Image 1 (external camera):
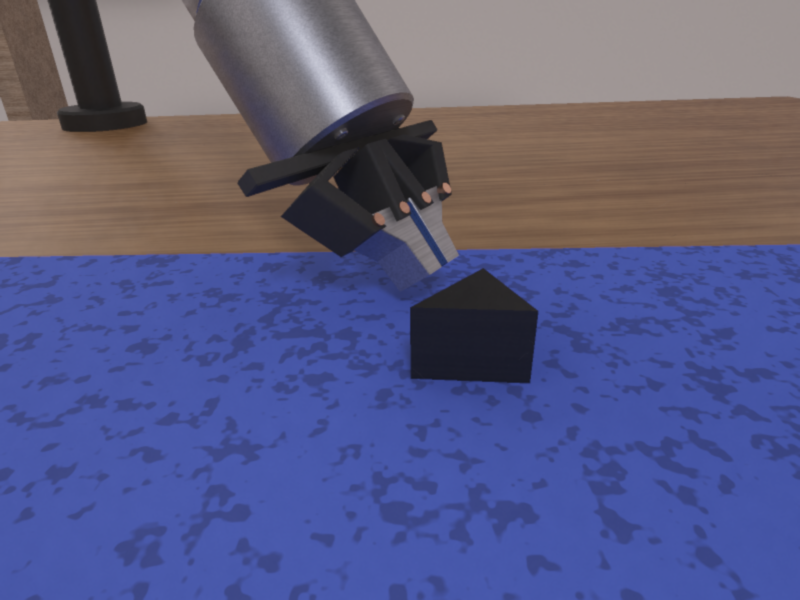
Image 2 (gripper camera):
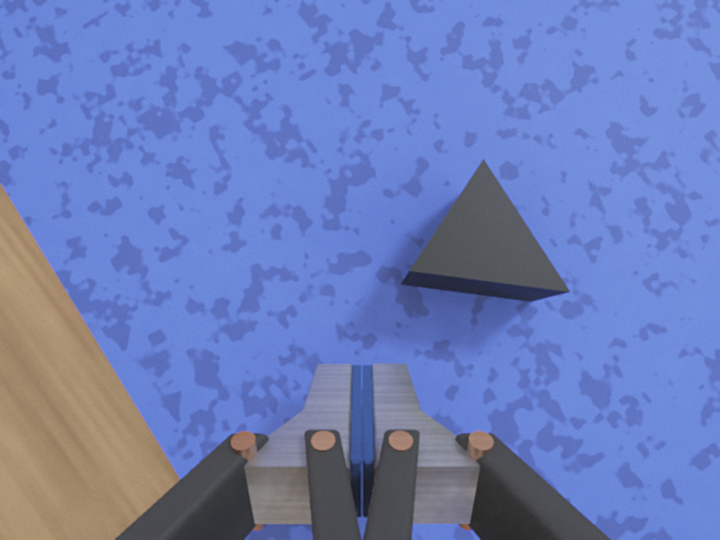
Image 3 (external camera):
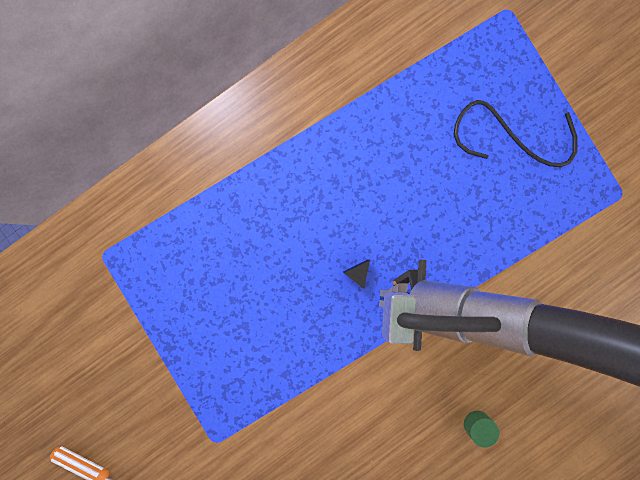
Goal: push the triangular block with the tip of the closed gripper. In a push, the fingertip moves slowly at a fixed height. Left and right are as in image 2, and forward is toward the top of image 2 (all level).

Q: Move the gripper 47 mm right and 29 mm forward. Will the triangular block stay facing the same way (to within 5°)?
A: No.

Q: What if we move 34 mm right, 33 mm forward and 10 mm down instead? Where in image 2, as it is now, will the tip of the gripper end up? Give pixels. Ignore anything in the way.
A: [485, 264]
